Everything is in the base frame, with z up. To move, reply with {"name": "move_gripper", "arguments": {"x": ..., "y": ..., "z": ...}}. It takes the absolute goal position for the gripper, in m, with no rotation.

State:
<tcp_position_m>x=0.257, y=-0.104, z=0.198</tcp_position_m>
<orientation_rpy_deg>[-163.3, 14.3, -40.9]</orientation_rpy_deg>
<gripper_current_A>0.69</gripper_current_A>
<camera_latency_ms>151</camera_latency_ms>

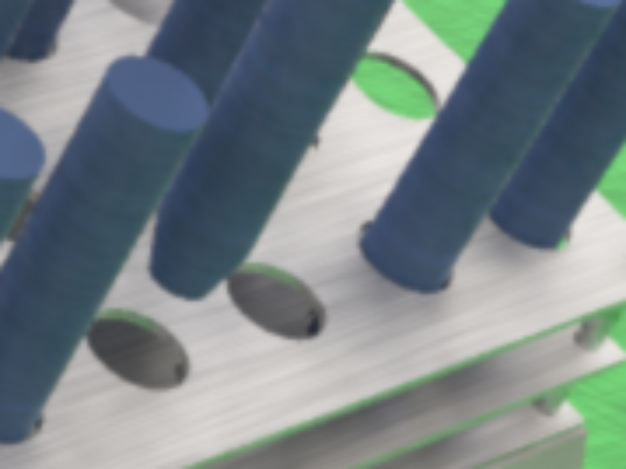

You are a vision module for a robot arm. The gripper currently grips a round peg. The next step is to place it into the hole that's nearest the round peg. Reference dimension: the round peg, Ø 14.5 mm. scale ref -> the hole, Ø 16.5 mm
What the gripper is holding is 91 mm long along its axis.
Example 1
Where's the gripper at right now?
x=0.257, y=-0.104, z=0.198
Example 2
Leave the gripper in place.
{"name": "move_gripper", "arguments": {"x": 0.257, "y": -0.104, "z": 0.198}}
